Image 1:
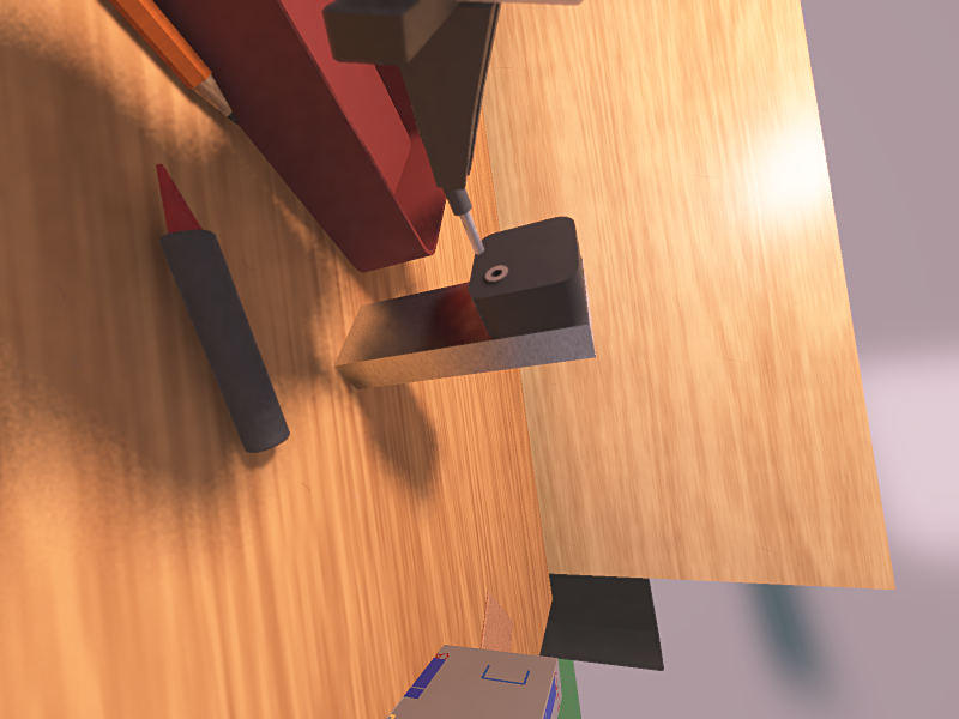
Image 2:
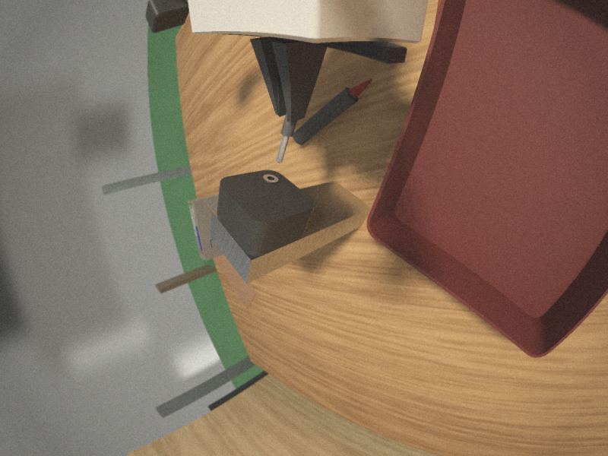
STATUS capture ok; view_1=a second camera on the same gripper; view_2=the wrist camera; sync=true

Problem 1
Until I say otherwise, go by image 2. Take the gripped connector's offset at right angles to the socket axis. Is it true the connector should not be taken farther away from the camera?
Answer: Yes
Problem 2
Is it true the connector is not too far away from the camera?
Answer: No
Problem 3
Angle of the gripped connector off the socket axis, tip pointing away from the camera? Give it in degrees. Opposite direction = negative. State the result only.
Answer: 0.0
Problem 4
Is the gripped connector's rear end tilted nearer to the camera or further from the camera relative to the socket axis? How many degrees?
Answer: 0.0 degrees
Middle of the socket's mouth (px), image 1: (496, 273)
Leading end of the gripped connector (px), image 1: (480, 252)
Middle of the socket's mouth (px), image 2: (270, 178)
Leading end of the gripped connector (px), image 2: (279, 161)
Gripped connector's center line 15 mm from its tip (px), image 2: (285, 139)
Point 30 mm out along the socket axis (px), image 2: (282, 133)
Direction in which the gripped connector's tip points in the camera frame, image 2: [-0.29, 0.75, 0.59]
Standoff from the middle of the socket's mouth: 11.1 mm
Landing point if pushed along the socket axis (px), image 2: (274, 177)
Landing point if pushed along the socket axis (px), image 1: (489, 274)
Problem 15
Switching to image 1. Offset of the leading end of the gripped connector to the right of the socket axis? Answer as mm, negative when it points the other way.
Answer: -3.0
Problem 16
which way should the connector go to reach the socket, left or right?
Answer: right
